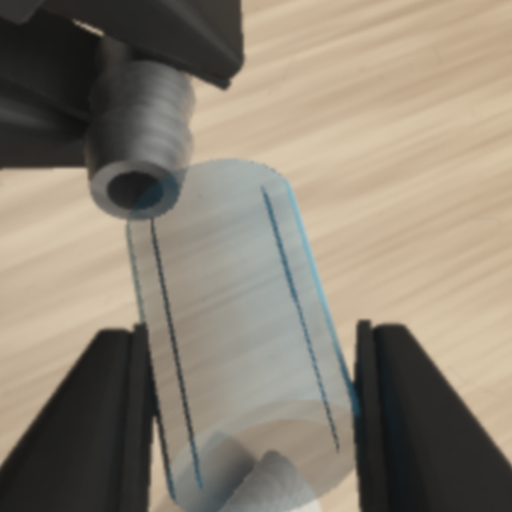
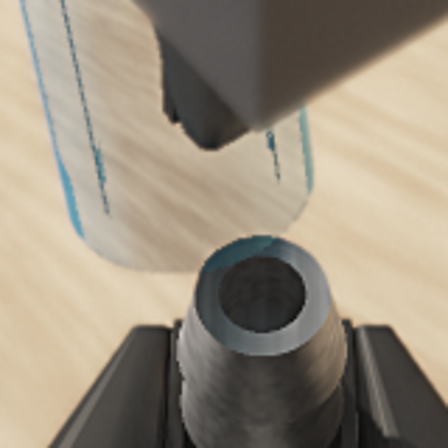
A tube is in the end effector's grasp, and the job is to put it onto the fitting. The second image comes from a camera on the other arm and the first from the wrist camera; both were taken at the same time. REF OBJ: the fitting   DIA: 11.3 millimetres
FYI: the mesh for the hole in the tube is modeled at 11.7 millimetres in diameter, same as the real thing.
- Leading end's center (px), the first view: (211, 217)
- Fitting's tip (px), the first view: (134, 191)
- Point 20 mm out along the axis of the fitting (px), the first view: (119, 372)
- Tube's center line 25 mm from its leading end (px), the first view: (267, 459)
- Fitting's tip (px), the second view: (262, 293)
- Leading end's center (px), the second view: (191, 182)
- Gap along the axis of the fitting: 3.6 mm
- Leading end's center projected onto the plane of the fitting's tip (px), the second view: (192, 216)
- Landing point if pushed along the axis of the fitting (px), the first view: (211, 188)
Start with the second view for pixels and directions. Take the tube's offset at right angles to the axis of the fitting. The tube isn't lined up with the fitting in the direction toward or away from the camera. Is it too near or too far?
Too far
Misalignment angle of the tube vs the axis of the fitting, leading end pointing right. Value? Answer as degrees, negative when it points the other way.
6
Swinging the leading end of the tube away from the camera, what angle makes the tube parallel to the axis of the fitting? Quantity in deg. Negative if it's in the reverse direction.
10
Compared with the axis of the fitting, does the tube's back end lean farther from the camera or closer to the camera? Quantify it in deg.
Farther, 10 degrees
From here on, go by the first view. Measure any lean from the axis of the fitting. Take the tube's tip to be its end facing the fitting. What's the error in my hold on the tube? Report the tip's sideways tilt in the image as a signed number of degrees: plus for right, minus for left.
-12°
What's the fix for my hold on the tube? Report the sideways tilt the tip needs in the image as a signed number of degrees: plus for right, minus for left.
12°
